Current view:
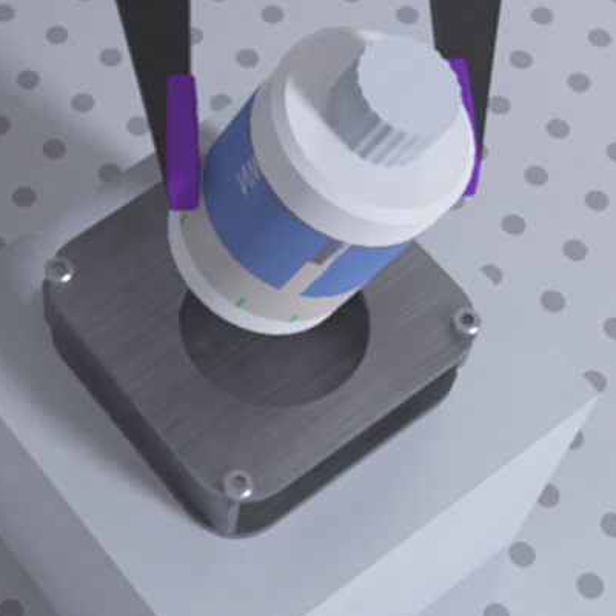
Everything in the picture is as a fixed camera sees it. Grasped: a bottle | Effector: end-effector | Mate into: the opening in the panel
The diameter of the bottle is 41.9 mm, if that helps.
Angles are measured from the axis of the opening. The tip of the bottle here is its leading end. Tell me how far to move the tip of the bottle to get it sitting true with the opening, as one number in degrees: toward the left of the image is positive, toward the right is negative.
-19°
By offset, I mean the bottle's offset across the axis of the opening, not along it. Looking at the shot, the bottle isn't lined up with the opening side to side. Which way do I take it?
Right
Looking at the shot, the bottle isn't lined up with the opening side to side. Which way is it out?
Left
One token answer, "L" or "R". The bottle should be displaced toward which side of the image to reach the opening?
R
